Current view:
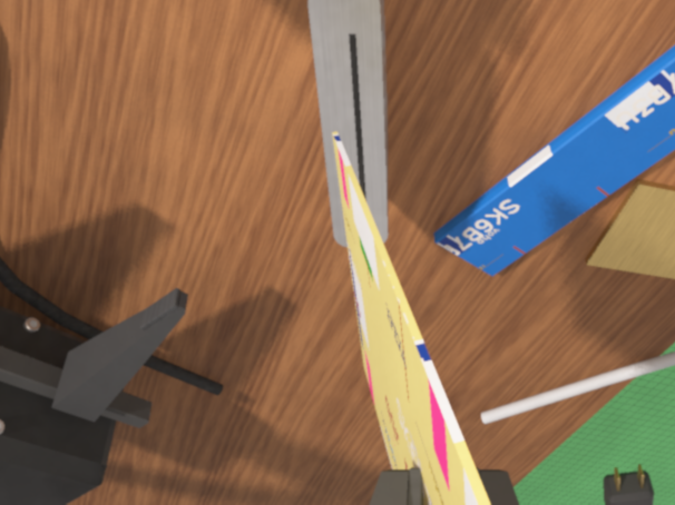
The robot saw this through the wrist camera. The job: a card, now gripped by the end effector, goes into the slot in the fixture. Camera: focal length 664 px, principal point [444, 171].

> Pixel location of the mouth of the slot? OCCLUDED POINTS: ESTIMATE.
[359, 135]
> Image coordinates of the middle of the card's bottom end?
[351, 259]
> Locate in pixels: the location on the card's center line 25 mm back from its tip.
[377, 342]
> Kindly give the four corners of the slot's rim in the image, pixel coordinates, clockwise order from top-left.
[349, 37], [356, 37], [367, 214], [361, 214]
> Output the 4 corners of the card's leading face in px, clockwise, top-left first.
[332, 139], [338, 138], [367, 360], [363, 361]
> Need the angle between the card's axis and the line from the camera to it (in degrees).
33.8°
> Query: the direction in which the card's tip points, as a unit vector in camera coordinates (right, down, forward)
[-0.29, -0.42, 0.86]
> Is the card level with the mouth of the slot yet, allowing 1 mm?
no
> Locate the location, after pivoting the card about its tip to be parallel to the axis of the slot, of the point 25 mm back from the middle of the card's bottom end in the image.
[344, 374]
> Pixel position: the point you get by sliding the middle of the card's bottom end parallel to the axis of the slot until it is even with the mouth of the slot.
[359, 135]
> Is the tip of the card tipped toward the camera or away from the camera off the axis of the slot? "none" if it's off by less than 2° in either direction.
away
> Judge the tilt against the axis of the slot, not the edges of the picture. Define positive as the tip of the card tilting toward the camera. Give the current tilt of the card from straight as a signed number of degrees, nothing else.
-17.1
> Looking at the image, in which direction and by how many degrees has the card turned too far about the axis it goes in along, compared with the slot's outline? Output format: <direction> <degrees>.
counterclockwise 2.1
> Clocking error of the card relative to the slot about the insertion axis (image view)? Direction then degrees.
CCW 2.1 deg
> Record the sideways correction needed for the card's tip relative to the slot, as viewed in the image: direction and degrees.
Right, 11.4°
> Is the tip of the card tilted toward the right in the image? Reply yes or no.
no
